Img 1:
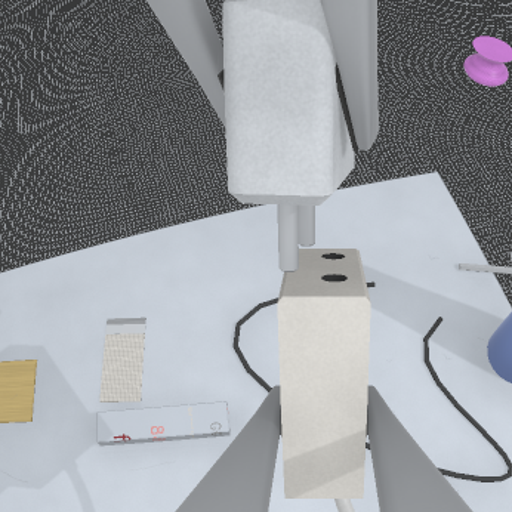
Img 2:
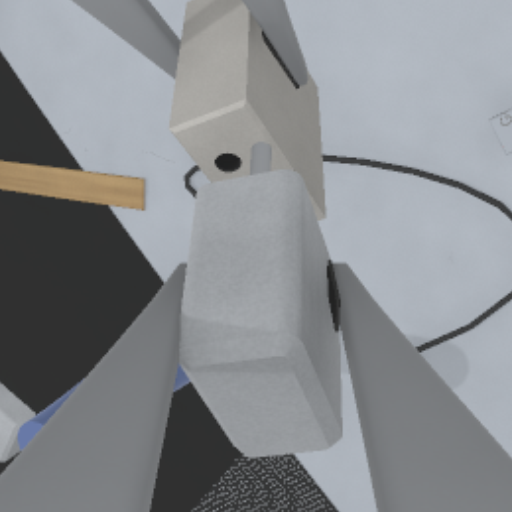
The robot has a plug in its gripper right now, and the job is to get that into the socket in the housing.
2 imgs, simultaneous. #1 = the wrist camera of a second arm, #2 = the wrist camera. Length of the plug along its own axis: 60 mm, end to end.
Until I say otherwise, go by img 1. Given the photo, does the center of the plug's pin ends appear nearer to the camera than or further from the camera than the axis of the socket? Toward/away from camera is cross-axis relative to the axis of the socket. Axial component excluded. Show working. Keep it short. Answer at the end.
Img 1: tip at [298, 256], socket at [333, 266]
Img 2: tip at [273, 179], socket at [247, 188]
Let g be the gap along the axis, d the offset away from img 1's camera, and s the offset to the right in img 1
s ≈ -8.4 mm
In img 1 it looks 2.3 mm out along the axis: 0.96 g + 0.27 d + 0.01 s = 2.3
In img 2 it looks 5.7 mm across the axis (right is positive): 0.49 d - 0.87 s = 5.7
Solving: g = 3.4 mm, d = -3.3 mm
Final answer: Nearer

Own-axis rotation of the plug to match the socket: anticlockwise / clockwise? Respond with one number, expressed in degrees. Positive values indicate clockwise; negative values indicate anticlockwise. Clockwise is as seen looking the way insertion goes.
-10

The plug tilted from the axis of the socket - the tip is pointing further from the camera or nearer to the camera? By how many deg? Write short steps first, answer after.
If it were straight, the plug would be seen about 75° from end-on
It's seen about 72° from end-on
Its rear end leans 75 - 72 = 3° nearer to the camera, so its tip points further from the camera
Final answer: 3° further

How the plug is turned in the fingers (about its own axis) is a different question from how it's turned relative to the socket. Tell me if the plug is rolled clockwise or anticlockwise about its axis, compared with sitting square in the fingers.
Anticlockwise
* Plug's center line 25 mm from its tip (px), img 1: [297, 150]
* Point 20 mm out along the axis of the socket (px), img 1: [334, 184]
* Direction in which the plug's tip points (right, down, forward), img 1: [0.00, 0.89, 0.46]
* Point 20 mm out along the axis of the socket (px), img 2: [245, 256]
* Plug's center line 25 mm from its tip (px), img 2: [270, 263]
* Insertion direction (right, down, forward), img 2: [0.01, -0.75, 0.66]
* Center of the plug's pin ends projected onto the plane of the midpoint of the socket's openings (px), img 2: [273, 168]
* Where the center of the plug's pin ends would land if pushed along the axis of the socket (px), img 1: [298, 270]

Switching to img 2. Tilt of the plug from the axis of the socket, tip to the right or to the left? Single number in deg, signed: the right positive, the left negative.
2

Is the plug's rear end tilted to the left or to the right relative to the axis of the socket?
Left

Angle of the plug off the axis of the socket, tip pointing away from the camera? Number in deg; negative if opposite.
3

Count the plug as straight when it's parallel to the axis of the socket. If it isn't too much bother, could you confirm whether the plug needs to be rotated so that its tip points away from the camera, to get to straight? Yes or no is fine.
No
